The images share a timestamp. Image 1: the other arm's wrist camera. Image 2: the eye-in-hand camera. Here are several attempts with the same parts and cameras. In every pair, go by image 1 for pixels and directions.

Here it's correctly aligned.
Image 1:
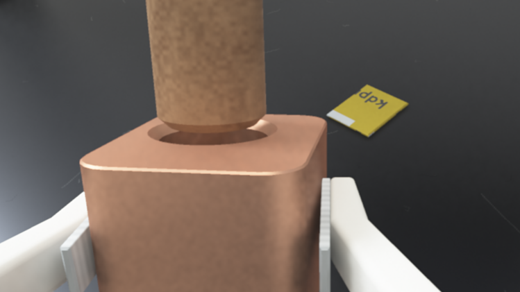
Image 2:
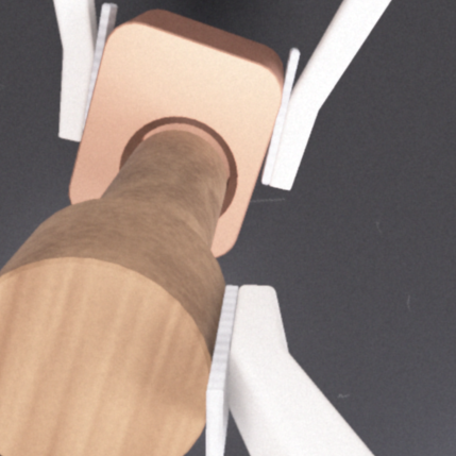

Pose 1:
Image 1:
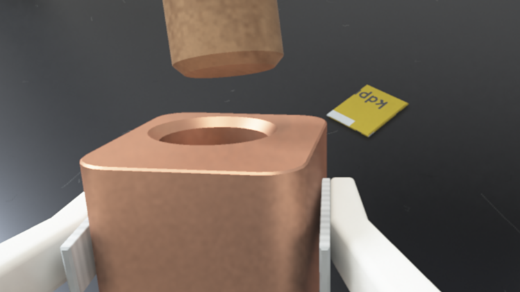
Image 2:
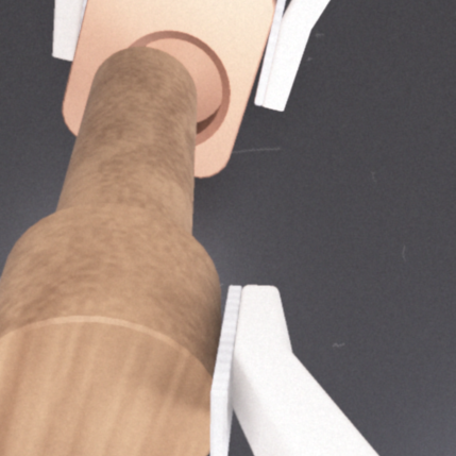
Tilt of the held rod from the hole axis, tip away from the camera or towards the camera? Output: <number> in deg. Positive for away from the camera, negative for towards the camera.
-14.5
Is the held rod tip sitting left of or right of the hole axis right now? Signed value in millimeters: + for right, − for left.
4.0
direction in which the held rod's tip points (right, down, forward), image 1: [0.12, 0.99, 0.11]
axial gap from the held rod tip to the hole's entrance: 12.2 mm

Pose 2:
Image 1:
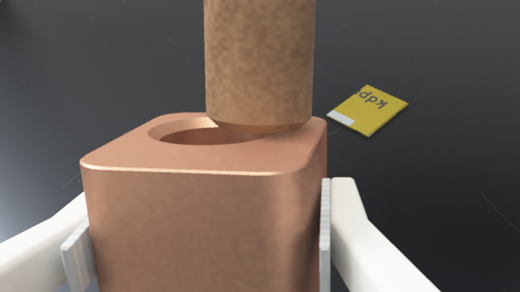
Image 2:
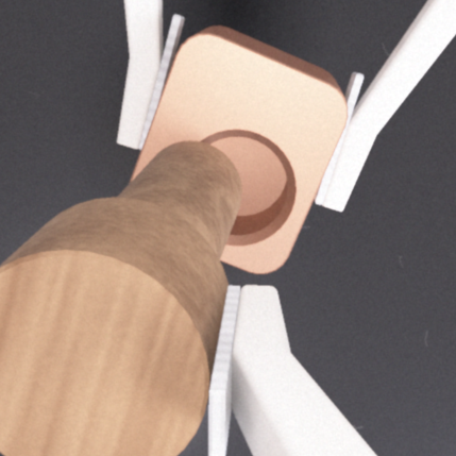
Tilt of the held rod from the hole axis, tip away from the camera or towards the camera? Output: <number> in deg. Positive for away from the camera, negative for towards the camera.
-1.1
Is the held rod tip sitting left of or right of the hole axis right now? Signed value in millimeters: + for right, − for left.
9.6
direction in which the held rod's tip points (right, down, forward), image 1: [-0.05, 0.95, 0.32]
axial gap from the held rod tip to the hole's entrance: 0.6 mm

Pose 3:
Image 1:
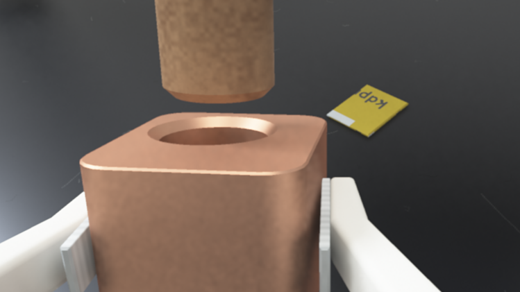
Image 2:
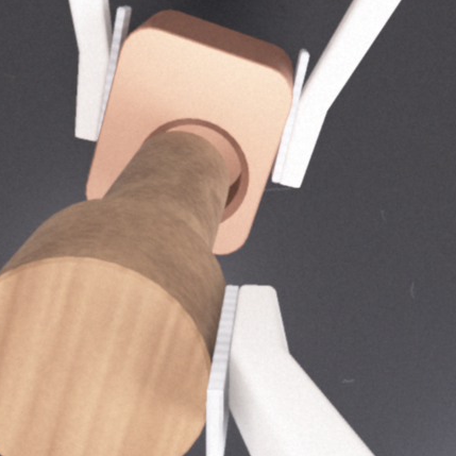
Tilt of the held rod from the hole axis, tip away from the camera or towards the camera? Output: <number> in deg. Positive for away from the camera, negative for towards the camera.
1.8
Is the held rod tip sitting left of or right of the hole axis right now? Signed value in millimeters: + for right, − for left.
1.7
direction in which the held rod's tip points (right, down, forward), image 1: [-0.02, 0.93, 0.37]
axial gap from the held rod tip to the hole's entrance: 7.7 mm

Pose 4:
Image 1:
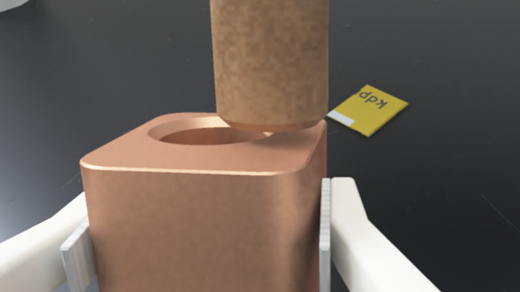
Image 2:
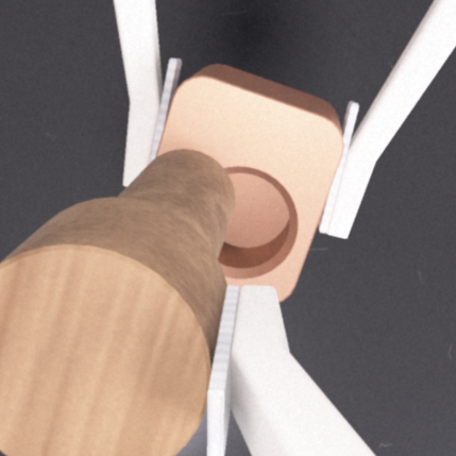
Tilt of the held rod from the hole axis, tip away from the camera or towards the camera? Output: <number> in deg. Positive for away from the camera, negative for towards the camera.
0.0
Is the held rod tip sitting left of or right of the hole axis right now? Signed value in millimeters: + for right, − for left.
12.2
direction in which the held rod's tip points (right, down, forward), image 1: [-0.01, 0.94, 0.34]
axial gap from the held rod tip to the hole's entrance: 2.5 mm

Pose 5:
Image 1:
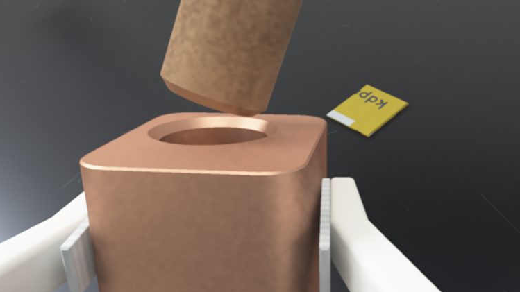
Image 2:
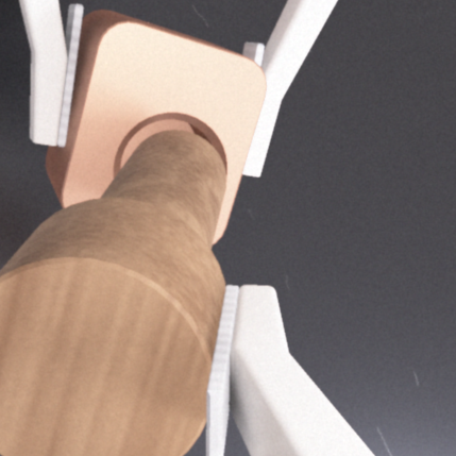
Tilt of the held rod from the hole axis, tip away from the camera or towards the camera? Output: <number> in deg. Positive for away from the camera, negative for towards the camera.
-0.7
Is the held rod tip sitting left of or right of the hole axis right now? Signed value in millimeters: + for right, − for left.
0.0
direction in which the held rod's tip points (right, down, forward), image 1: [-0.34, 0.91, 0.24]
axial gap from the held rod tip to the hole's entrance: 6.0 mm
